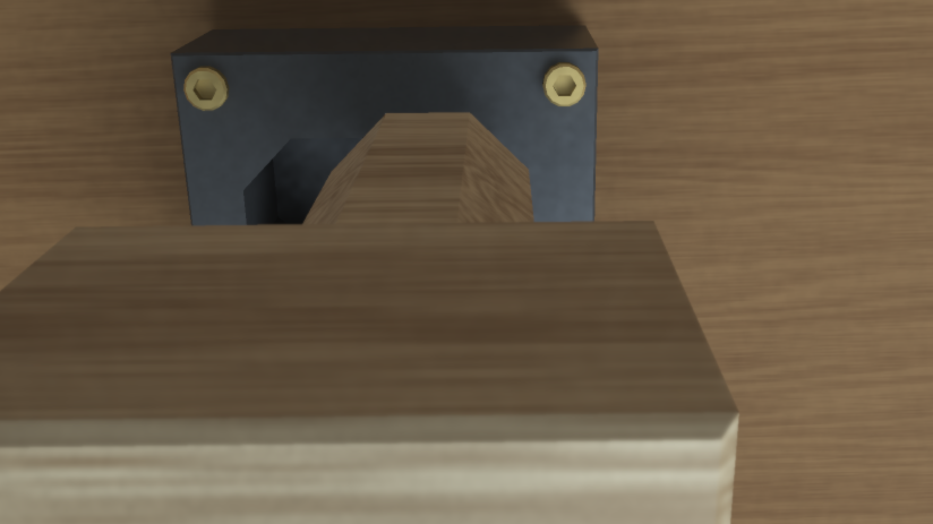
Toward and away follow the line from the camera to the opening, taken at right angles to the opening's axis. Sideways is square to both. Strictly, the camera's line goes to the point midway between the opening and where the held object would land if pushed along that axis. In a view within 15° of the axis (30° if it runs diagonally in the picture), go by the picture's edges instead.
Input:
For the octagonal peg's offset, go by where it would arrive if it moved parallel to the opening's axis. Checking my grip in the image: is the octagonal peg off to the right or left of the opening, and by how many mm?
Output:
Right, 13.8 mm

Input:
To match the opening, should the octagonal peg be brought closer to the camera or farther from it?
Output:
Farther

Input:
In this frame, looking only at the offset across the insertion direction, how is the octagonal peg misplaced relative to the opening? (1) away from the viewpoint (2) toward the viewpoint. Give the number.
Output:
2

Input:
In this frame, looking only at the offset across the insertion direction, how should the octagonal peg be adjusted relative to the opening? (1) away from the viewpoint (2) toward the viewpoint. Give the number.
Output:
1
